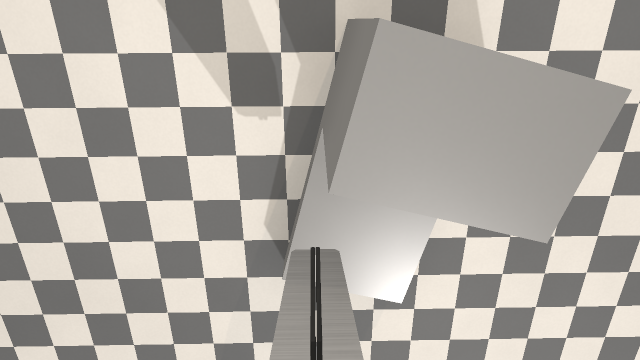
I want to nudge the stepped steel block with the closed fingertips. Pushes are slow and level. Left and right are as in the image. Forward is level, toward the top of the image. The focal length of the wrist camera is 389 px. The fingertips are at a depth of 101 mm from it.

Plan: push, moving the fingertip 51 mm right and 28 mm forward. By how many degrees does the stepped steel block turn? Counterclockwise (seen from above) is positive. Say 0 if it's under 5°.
19

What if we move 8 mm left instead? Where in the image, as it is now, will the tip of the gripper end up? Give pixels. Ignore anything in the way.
[285, 259]

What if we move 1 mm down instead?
[315, 258]

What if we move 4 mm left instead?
[299, 259]

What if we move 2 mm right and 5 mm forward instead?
[322, 242]
